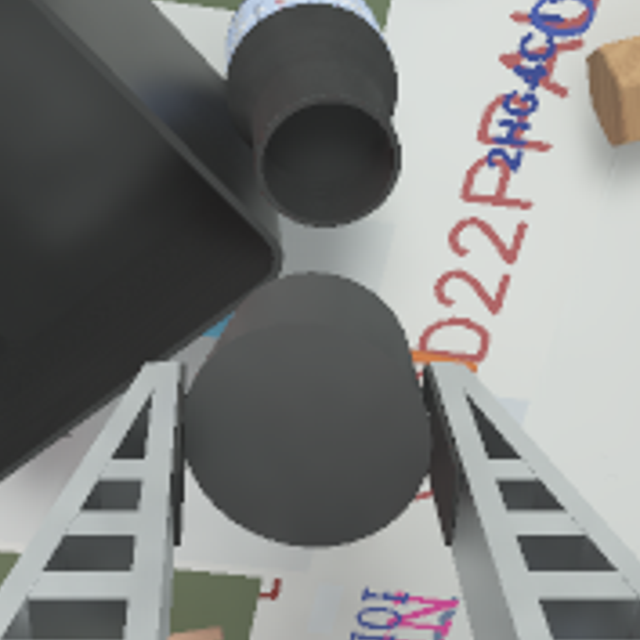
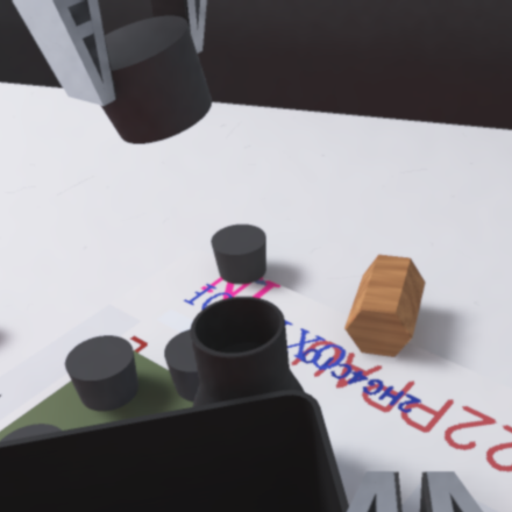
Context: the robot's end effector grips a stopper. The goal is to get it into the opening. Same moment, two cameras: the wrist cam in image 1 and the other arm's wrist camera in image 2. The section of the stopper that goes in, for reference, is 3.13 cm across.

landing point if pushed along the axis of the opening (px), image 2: [206, 335]

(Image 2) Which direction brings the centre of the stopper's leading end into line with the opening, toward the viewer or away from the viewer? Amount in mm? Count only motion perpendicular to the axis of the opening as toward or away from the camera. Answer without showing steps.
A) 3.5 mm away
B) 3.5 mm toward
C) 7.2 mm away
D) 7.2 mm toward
A

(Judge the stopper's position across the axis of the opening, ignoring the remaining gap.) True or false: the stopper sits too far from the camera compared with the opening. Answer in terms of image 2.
False
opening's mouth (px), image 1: [328, 163]
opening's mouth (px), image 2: [237, 324]
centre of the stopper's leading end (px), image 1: [315, 360]
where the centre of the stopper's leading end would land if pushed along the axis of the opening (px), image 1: [285, 138]
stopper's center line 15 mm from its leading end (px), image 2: [144, 70]
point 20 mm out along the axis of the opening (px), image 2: [231, 282]
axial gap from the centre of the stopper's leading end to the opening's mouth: 86.9 mm
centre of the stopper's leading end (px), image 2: [165, 117]

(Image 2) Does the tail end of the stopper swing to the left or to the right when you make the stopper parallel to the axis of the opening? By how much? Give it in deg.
13.8° right
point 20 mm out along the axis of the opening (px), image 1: [336, 201]
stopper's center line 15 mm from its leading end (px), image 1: [308, 407]
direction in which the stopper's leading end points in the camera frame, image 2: [0.25, 0.71, 0.66]
